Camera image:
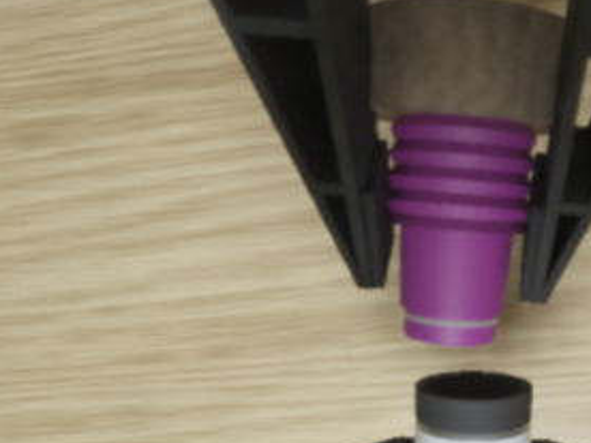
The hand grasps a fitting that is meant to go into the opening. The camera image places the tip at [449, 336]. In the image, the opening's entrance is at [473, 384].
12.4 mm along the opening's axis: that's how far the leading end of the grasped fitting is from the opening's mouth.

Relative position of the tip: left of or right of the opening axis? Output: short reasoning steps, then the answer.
Tip at [449, 336], opening at [473, 384]
Gap along the axis ≈ 12.4 mm
Pushed straight in, it lands at [449, 390]
Its miss has a component of 24.6 px left
Scale that way ≈ 4.36 px/mm
Offset = 24.6 / 4.36 = 5.6 mm
Answer: Left
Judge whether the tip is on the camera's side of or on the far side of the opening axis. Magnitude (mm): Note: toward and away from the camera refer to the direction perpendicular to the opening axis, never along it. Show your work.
Tip at [449, 336], opening at [473, 384]
Gap along the axis ≈ 12.4 mm
Pushed straight in, it lands at [449, 390]
Its miss has a component of 6.5 px towards the camera
Scale that way ≈ 1.15 px/mm
Offset = 6.5 / 1.15 = 5.7 mm
Answer: 5.7 mm to the camera's side
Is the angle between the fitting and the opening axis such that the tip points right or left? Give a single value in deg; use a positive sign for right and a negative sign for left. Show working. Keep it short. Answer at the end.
Tip at [449, 336]
50 mm back along its center line: [467, 89]
If it were straight, that would be at [449, 88]
The difference has a component of 17.3 px right
At about 5.03 px/mm, that's 17.3 / 5.03 = 3.4 mm
Its rear end leans asin(3.4 / 50) = 4° that way, so its tip points left
Answer: -4
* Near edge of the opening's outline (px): [474, 398]
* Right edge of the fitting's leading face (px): [493, 340]
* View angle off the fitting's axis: 79°
